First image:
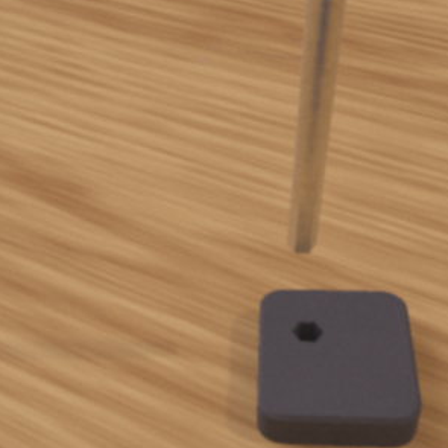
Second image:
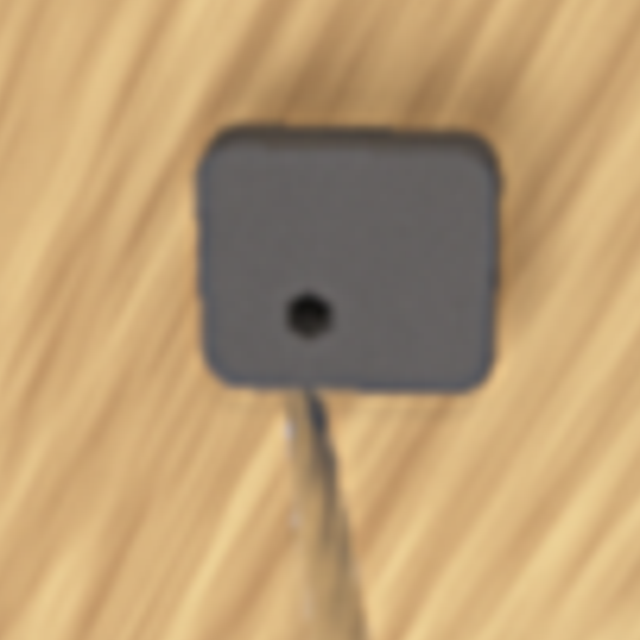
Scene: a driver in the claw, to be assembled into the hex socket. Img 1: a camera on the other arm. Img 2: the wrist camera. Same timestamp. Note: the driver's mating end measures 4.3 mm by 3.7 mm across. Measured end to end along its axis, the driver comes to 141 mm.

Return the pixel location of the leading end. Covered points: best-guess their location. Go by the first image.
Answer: [301, 245]
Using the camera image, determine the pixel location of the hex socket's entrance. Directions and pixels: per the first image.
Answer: [308, 331]
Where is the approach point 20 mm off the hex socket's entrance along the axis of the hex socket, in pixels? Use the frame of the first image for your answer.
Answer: [316, 234]
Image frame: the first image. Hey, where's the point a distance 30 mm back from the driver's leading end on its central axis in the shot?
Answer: [319, 70]
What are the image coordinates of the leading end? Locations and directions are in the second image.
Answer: [304, 409]
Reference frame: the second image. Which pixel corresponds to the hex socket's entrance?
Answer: [308, 316]
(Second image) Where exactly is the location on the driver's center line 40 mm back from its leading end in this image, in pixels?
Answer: [335, 601]
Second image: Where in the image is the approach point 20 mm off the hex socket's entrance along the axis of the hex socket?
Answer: [291, 392]
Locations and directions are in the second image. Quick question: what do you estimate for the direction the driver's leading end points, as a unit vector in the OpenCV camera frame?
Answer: [-0.12, -0.51, 0.85]
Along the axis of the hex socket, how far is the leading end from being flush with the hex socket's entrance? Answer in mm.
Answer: 18.8 mm
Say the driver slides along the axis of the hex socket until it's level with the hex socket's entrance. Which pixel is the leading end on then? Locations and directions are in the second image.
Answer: [319, 337]
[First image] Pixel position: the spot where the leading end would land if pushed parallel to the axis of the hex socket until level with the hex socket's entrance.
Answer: [295, 335]
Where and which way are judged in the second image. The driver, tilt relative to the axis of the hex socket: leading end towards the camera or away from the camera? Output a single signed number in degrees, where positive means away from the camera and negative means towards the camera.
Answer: 3
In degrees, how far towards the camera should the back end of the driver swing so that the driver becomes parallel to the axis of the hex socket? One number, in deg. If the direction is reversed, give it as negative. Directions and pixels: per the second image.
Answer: -3
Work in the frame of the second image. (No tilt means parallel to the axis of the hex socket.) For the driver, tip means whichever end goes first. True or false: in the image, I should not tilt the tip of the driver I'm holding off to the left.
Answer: True
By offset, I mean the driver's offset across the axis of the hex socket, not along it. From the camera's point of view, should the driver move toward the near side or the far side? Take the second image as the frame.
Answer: Toward the near side.
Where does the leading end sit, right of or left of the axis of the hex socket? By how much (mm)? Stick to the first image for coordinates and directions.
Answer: Left, 2.0 mm
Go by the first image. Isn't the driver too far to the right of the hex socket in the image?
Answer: No
